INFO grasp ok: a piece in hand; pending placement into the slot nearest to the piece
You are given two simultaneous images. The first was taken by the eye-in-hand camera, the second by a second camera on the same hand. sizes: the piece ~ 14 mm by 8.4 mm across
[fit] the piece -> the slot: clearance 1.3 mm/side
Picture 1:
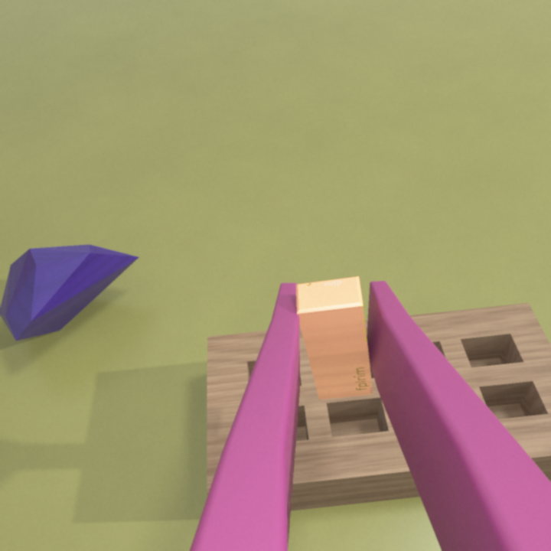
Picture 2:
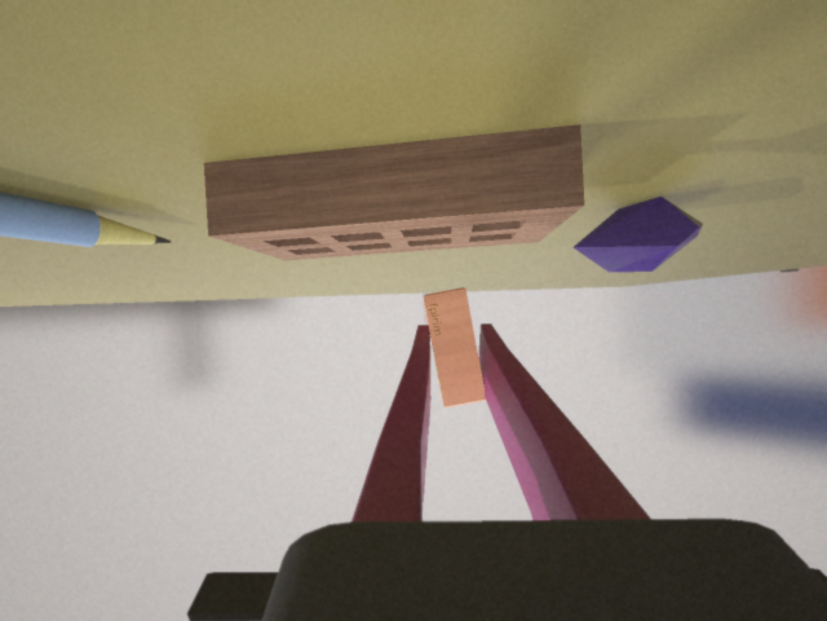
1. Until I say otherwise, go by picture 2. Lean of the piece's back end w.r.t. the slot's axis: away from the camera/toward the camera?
away
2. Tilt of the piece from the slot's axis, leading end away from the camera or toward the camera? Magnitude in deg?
toward, 2°
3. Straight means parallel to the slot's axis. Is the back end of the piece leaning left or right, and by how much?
Right, 7°
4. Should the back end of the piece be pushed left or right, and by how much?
Left, 7°
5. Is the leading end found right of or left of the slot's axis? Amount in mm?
right, 4.4 mm
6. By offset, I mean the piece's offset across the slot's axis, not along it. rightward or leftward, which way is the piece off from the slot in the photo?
rightward
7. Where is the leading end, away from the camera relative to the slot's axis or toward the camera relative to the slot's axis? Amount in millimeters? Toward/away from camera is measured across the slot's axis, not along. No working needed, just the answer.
toward, 0.3 mm
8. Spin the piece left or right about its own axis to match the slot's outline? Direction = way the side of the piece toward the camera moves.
left
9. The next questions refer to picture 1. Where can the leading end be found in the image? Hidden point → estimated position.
[344, 384]
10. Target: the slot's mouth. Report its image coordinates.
[357, 416]
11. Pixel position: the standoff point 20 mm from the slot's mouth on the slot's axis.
[361, 382]
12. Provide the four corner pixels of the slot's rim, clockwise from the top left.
[326, 403], [380, 397], [389, 431], [332, 437]
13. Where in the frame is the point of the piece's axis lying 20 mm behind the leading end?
[336, 340]
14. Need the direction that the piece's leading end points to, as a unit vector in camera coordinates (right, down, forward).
[0.19, 0.67, 0.72]
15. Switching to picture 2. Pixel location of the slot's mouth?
[426, 232]
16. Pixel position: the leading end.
[443, 291]
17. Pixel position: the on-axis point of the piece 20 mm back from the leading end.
[454, 350]
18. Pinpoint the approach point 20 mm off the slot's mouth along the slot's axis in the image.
[430, 291]
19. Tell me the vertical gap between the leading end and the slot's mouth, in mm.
20.1 mm
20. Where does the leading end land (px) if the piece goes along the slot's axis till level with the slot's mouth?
[440, 230]
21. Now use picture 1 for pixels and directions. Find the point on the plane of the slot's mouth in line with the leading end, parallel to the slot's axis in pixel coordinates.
[342, 418]
